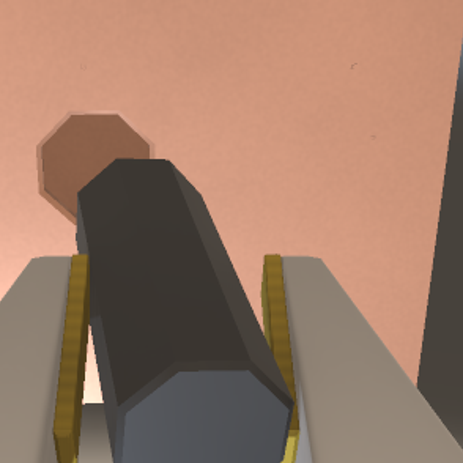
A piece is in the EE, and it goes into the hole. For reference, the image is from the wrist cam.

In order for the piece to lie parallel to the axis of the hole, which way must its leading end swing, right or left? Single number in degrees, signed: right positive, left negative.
5

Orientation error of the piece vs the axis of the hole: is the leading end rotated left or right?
Left

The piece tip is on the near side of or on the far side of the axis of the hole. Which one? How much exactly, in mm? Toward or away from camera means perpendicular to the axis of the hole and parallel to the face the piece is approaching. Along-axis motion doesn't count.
Near side, 1.5 mm

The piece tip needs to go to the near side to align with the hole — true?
No

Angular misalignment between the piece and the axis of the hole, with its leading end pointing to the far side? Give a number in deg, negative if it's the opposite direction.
-6
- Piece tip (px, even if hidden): (137, 215)
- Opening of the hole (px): (96, 169)
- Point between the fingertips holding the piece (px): (176, 273)
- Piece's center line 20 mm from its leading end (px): (163, 302)
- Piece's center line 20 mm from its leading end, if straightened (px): (144, 284)
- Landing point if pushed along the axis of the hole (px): (131, 157)
